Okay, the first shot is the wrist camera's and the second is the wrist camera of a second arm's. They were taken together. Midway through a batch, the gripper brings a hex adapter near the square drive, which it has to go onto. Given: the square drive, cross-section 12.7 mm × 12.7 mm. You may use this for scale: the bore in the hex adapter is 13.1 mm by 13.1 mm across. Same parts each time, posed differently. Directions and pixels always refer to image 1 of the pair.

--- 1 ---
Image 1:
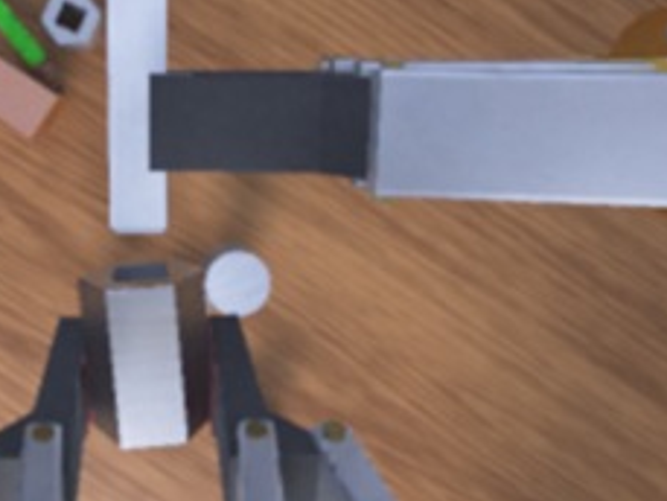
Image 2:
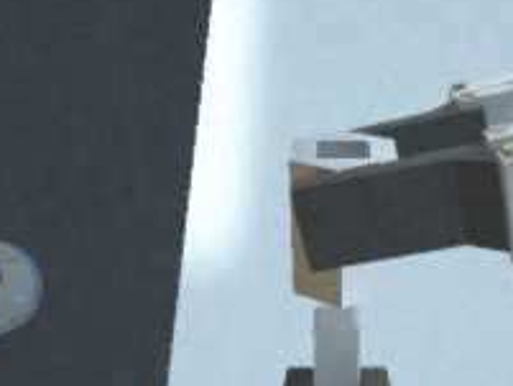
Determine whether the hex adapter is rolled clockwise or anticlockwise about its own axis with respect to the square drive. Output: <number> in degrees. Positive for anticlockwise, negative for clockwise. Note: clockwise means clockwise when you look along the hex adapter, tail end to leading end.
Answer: -1
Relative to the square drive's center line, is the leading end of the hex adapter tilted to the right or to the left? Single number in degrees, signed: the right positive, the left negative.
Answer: -5
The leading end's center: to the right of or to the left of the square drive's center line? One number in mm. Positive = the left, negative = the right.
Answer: 0
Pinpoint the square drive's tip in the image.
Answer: [139, 228]
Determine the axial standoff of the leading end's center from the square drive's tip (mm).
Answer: 10

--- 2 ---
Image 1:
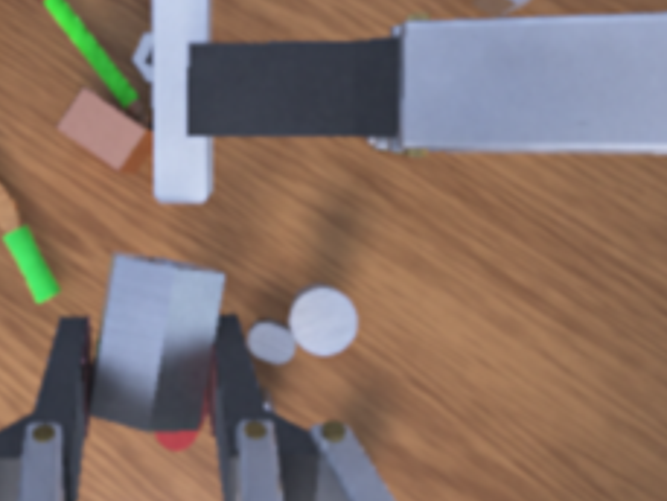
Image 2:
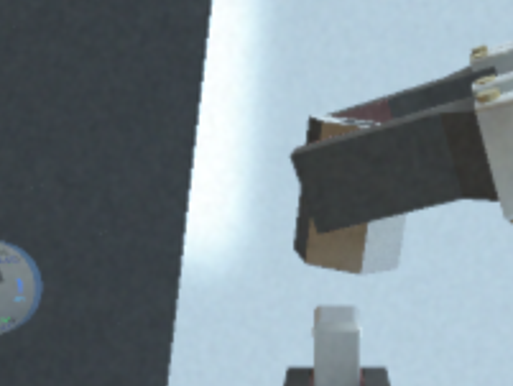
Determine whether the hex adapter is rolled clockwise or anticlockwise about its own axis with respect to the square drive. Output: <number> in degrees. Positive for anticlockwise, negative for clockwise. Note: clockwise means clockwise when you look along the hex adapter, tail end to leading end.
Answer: 15
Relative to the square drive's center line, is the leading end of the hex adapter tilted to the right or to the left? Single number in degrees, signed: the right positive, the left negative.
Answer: 10
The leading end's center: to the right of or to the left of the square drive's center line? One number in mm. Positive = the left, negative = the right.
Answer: 4
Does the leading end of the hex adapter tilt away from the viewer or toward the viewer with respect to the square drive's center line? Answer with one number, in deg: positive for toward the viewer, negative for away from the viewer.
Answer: -6
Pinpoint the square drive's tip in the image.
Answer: [183, 201]
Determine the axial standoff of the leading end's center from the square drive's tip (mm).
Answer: 14
